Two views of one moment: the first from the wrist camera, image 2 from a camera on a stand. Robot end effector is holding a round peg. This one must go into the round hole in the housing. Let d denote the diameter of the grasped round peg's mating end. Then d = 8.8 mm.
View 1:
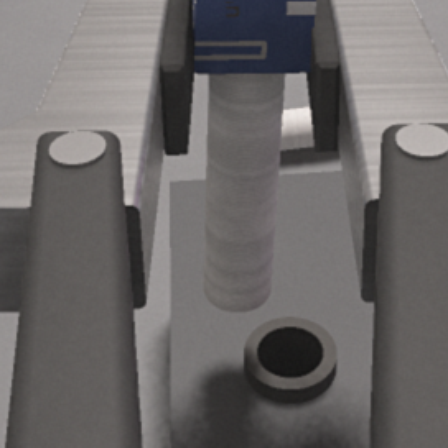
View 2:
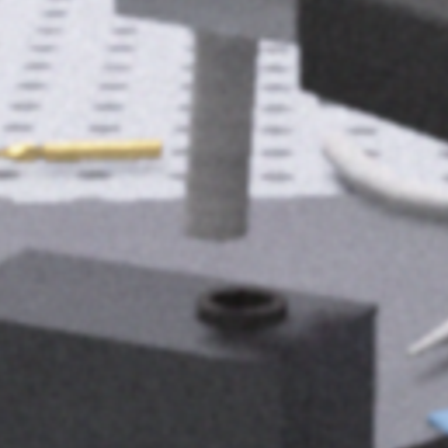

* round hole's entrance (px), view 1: (290, 351)
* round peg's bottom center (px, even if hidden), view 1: (237, 289)
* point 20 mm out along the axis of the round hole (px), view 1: (290, 233)
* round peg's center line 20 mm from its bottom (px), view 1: (242, 166)
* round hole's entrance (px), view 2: (241, 299)
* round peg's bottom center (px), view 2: (214, 234)
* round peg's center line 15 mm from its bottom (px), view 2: (221, 123)
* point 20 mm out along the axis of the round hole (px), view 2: (242, 156)
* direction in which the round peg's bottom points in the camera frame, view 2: [-0.07, 0.96, 0.28]
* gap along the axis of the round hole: 11.0 mm
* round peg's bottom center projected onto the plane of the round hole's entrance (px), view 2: (213, 312)
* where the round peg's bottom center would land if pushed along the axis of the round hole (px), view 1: (238, 352)
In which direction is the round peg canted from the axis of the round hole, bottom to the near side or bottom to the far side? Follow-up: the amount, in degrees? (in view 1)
far side, 2 degrees
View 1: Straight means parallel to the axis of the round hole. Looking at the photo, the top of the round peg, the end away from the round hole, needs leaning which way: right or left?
left
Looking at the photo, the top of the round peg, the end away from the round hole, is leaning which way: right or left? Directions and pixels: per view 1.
right
